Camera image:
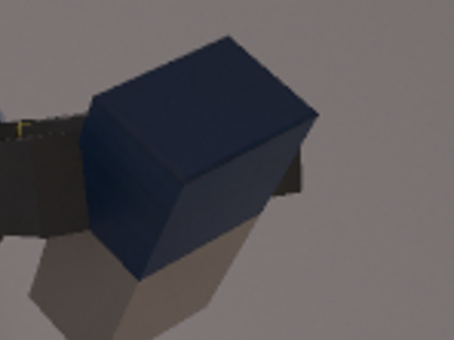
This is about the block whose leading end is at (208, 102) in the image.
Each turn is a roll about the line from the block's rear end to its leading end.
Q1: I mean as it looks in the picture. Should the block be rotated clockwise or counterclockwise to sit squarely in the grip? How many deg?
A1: Clockwise, 18 degrees

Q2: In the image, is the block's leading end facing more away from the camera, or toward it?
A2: Toward

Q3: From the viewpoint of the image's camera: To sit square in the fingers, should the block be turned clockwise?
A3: Yes

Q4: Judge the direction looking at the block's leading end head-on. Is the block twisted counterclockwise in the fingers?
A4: Yes
